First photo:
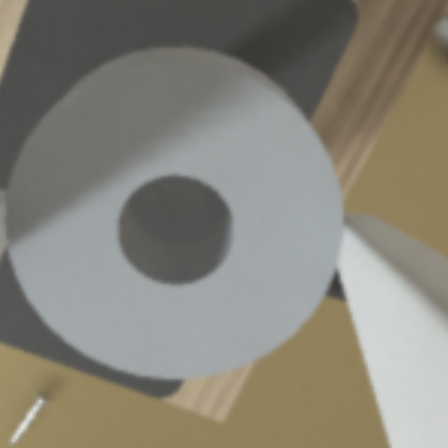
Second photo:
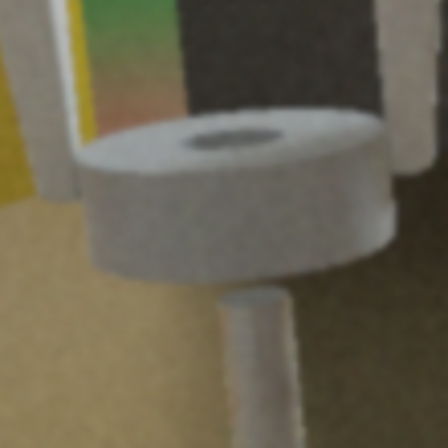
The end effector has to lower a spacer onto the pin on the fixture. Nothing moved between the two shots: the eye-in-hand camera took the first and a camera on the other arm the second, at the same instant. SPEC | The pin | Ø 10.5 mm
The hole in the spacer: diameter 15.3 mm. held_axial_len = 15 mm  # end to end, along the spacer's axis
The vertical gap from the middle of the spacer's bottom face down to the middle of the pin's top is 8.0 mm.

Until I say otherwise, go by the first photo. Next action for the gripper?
It's lined up and straight, so slide it straight on.
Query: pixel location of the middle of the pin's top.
(172, 181)
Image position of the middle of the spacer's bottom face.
(178, 196)
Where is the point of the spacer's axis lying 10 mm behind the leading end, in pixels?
(176, 218)
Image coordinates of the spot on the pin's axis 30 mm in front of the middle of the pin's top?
(166, 250)
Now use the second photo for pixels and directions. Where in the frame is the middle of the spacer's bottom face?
(241, 244)
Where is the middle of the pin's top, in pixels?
(253, 297)
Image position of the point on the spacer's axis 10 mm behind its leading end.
(234, 176)
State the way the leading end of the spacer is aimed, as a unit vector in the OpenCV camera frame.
[0.09, 0.95, 0.31]
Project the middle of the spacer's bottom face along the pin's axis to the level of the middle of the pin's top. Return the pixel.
(246, 297)
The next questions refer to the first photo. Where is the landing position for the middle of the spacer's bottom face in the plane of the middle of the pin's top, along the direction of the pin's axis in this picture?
(179, 181)
